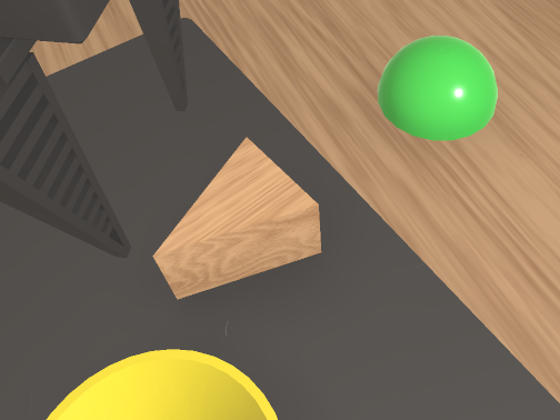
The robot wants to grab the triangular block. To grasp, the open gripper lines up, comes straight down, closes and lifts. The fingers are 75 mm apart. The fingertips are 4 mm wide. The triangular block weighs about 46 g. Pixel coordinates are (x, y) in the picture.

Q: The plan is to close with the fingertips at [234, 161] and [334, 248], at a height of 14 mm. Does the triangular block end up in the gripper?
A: Yes.
